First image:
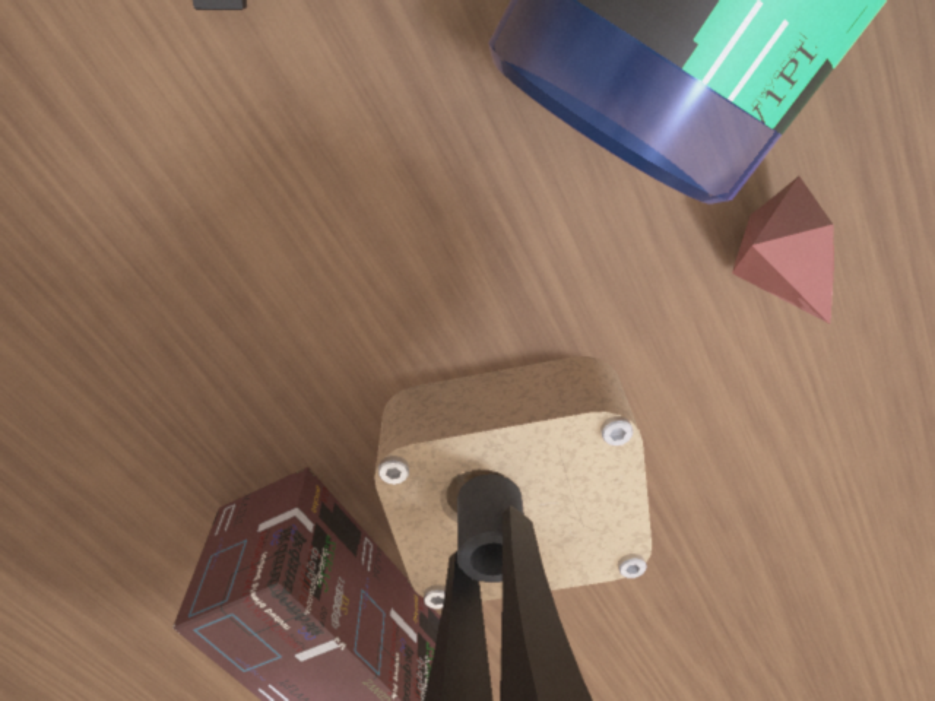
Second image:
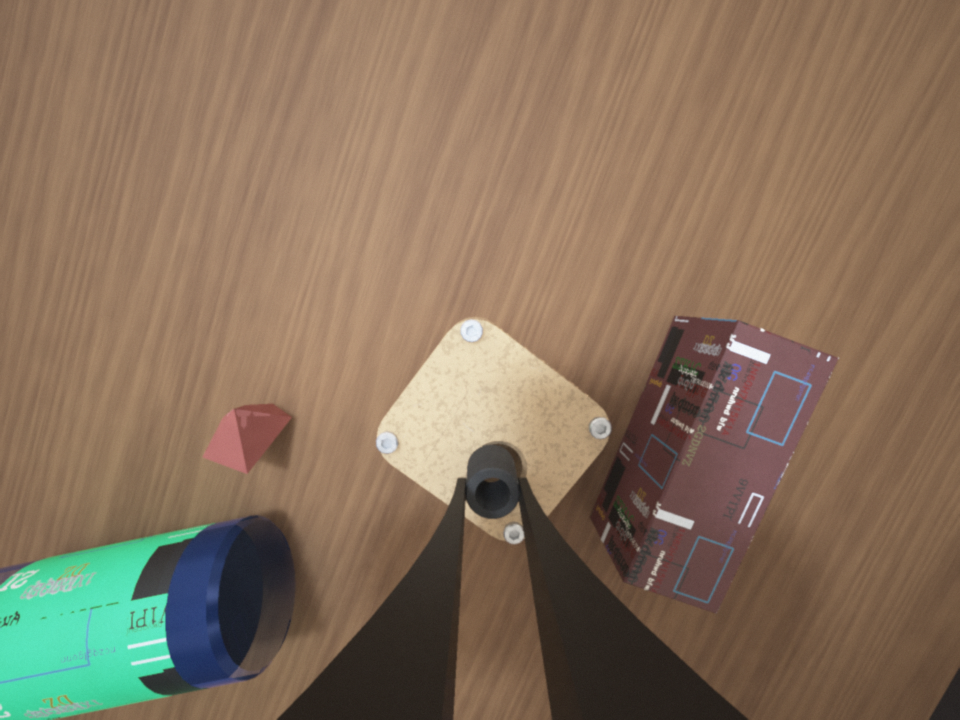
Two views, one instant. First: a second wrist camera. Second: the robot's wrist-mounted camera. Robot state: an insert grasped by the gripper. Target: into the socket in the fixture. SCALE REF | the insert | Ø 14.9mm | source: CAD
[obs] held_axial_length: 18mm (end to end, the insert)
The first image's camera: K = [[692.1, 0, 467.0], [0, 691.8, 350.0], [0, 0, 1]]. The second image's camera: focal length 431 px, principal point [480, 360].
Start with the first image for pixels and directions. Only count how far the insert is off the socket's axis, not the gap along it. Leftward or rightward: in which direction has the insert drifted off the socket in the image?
Rightward
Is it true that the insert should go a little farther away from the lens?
Yes
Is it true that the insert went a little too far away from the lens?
No
